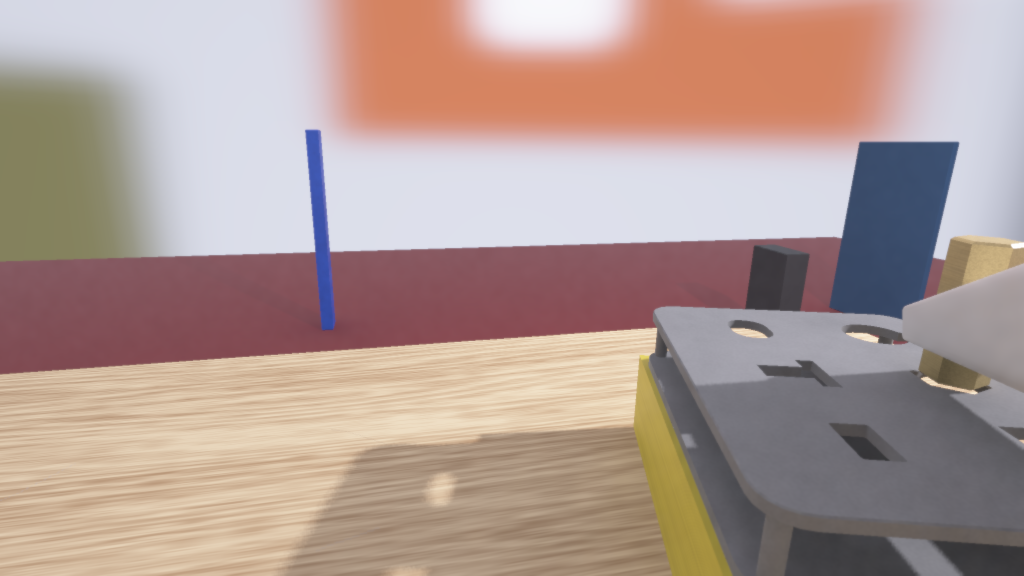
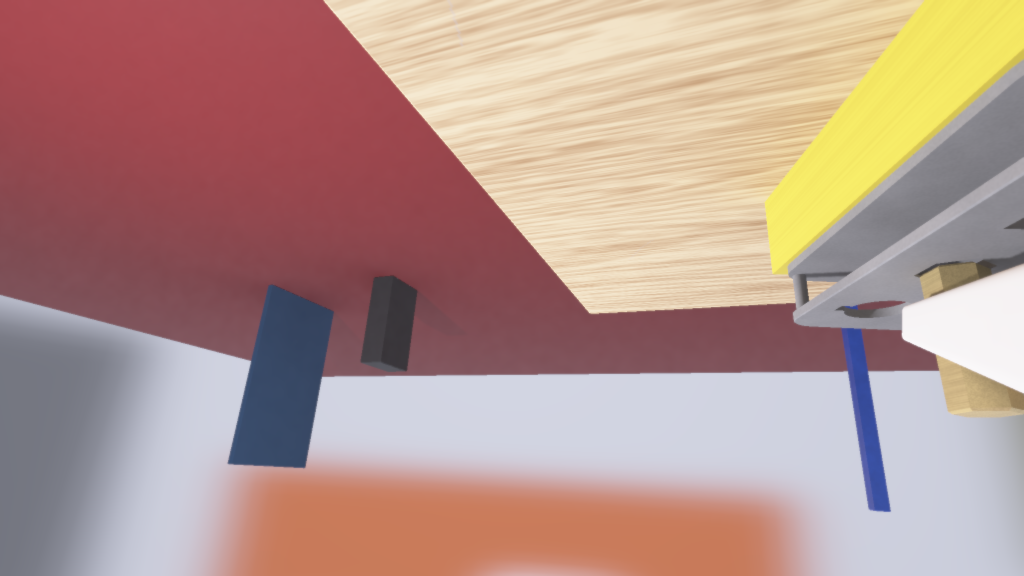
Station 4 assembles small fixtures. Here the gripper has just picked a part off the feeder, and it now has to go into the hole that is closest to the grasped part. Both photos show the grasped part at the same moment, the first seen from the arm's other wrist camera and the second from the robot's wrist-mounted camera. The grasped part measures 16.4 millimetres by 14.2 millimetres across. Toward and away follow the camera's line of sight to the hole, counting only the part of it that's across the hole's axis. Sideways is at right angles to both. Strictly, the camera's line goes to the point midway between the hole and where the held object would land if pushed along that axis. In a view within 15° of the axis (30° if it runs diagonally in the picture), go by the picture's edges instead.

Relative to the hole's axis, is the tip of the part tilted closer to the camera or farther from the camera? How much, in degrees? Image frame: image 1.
0°
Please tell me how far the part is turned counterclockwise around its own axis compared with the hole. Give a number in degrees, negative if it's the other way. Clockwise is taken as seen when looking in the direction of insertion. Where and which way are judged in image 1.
0
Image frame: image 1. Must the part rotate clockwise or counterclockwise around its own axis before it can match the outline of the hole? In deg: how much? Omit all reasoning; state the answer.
0°
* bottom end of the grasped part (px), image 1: [952, 379]
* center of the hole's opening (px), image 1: [949, 379]
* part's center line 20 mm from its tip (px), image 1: [969, 315]
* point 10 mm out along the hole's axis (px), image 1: [957, 347]
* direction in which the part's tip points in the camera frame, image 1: [-0.02, 0.96, 0.27]
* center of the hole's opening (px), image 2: [954, 270]
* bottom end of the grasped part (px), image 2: [953, 271]
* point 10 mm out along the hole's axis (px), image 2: [961, 302]
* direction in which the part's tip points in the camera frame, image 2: [0.07, -0.94, 0.34]
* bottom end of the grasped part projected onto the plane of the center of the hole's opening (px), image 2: [953, 270]
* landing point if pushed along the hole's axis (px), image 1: [951, 379]
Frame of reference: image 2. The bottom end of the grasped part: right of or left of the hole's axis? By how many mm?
0.1 mm left
